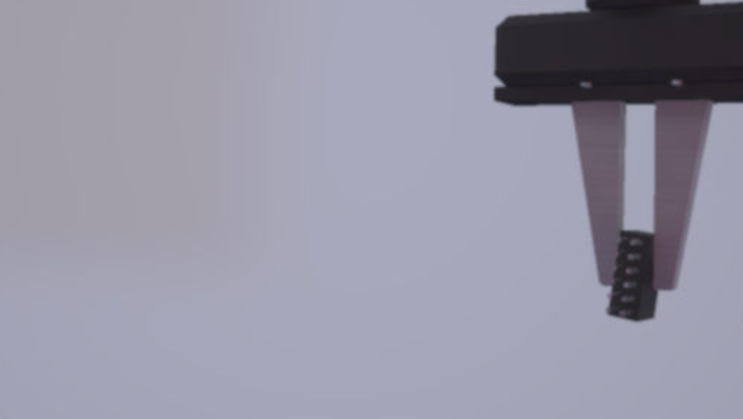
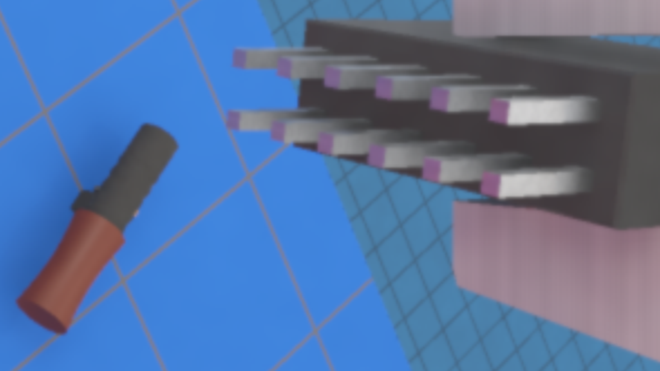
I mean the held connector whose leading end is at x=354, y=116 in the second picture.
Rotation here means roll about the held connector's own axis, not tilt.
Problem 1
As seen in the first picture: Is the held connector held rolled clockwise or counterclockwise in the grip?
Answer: Clockwise
